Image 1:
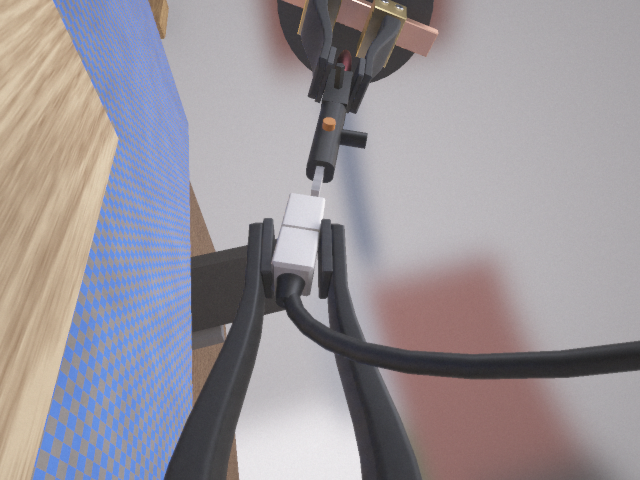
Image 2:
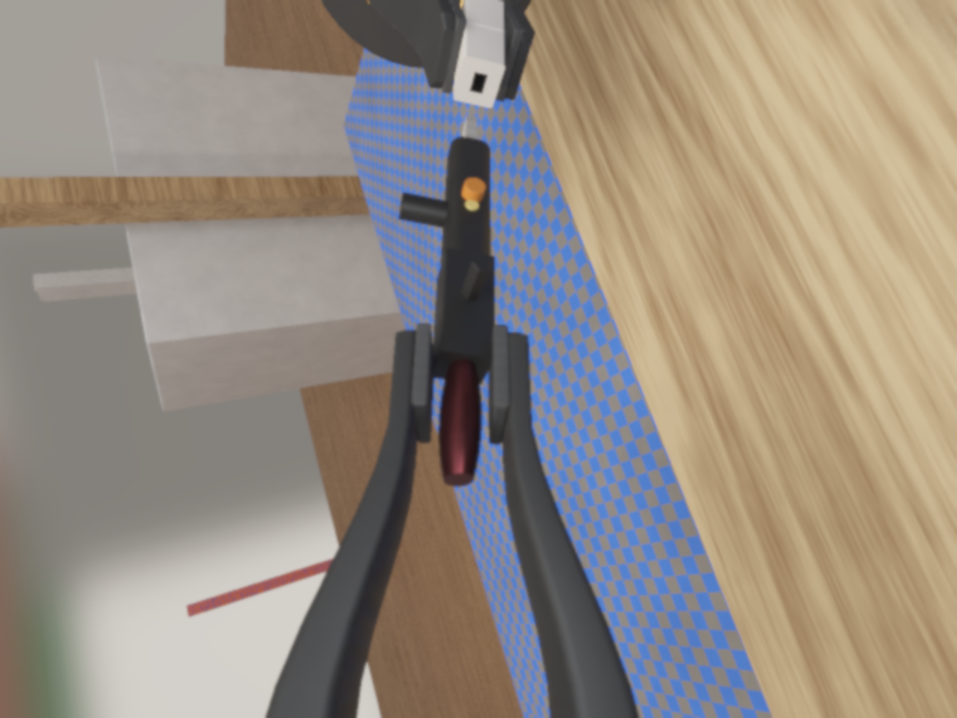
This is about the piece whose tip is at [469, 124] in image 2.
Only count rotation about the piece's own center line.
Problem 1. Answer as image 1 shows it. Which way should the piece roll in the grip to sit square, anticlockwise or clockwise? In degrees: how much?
12° clockwise

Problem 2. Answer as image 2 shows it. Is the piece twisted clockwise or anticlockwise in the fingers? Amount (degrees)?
12° clockwise

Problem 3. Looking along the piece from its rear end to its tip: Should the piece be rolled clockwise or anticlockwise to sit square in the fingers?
Anticlockwise
